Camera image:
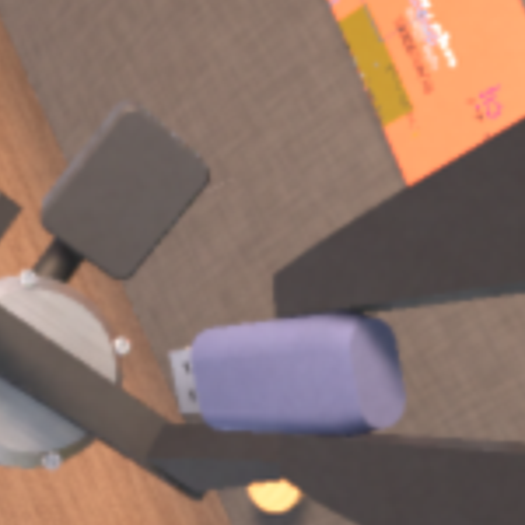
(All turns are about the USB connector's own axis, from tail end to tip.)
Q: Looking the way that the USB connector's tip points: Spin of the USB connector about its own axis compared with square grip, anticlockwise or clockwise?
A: anticlockwise
